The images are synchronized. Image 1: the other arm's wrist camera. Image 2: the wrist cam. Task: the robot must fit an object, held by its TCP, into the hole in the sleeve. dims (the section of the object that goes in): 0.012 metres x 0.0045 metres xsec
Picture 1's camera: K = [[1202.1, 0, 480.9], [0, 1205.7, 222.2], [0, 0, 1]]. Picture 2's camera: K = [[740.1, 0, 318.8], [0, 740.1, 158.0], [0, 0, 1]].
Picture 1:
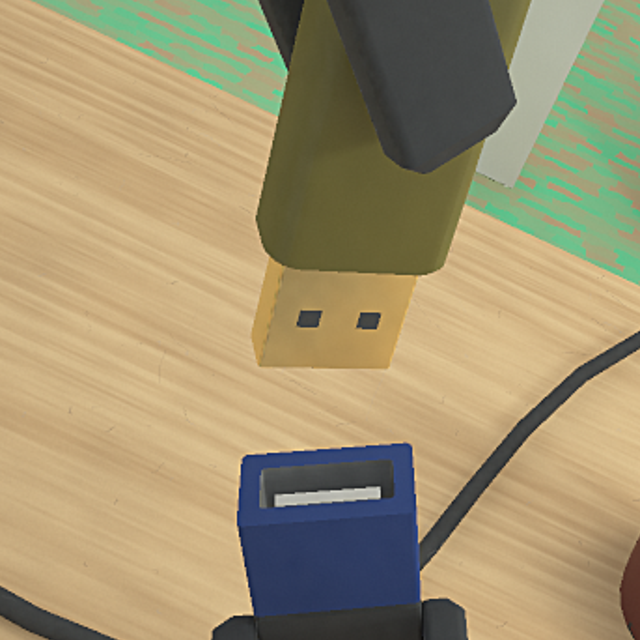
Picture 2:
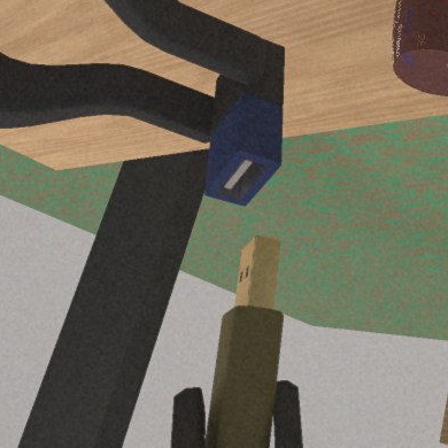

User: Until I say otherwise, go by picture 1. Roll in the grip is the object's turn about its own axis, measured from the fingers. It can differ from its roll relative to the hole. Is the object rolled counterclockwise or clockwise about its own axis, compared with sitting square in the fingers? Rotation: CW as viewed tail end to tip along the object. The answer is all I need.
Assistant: Clockwise
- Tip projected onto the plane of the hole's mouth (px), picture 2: [263, 187]
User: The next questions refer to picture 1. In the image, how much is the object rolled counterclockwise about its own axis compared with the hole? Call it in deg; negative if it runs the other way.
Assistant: 11
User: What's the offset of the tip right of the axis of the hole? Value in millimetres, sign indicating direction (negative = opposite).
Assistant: 1
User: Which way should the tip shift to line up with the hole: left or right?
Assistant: Left
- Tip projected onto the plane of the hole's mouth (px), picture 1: [330, 447]
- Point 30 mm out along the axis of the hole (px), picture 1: [297, 219]
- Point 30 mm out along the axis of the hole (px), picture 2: [231, 336]
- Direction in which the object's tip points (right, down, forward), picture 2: [0.09, -0.93, 0.34]
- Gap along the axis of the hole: 12 mm
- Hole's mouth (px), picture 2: [242, 180]
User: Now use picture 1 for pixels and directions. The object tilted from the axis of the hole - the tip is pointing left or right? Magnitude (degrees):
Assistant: 17 degrees left
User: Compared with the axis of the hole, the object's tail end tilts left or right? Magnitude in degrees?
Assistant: 17 degrees right
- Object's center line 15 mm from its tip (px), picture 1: [358, 215]
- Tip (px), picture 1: [320, 353]
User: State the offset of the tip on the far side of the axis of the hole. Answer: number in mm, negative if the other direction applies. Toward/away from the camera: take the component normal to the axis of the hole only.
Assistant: 4
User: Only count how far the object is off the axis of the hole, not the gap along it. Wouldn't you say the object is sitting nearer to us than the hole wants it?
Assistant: No
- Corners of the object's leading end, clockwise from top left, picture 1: [249, 335], [378, 338], [389, 371], [257, 369]
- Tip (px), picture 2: [261, 244]
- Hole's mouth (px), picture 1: [327, 483]
